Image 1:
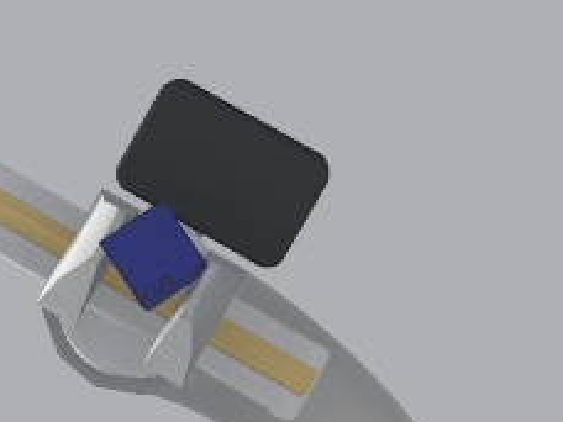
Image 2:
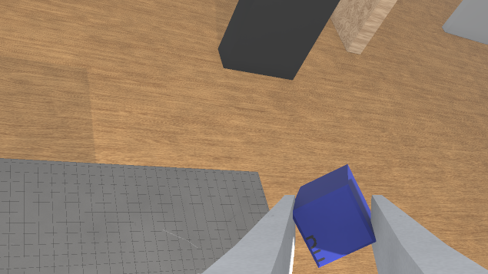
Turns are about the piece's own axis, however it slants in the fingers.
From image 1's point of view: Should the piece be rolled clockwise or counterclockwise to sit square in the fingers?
counterclockwise

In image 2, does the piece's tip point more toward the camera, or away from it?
away

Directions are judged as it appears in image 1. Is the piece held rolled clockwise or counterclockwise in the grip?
clockwise

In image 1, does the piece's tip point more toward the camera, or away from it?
toward
